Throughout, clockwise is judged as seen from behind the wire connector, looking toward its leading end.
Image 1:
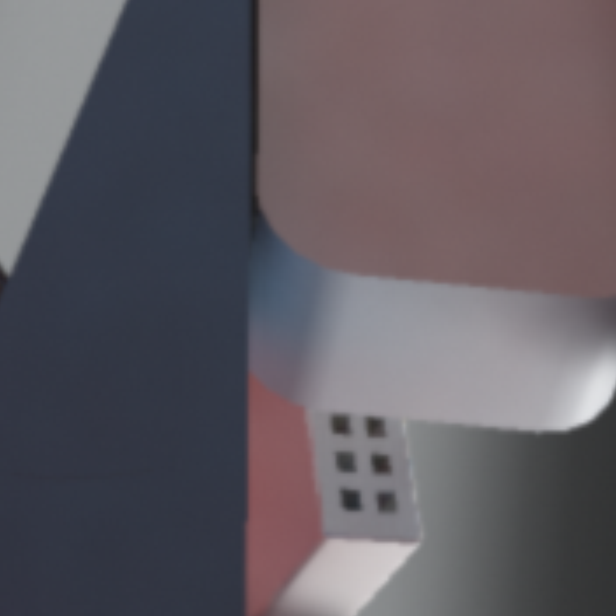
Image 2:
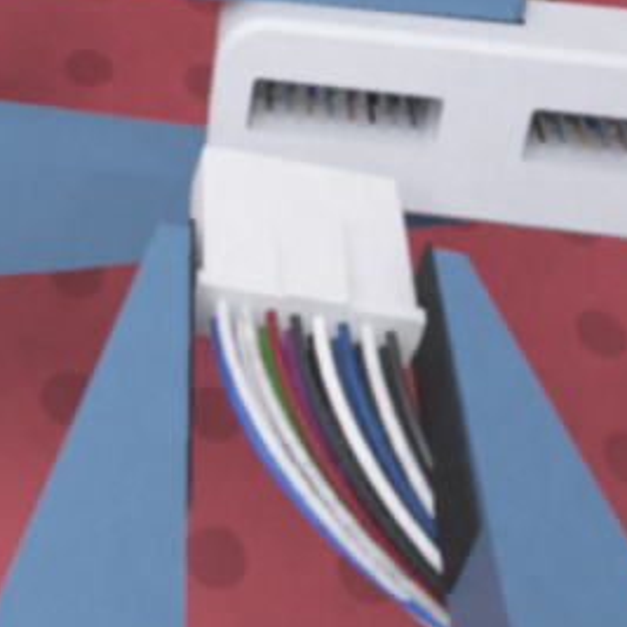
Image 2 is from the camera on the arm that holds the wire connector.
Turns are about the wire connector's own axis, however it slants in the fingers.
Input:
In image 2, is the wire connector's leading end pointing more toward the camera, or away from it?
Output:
away

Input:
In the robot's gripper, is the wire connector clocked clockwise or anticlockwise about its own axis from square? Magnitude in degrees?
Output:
6° clockwise

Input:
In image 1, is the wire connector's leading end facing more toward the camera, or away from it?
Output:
toward
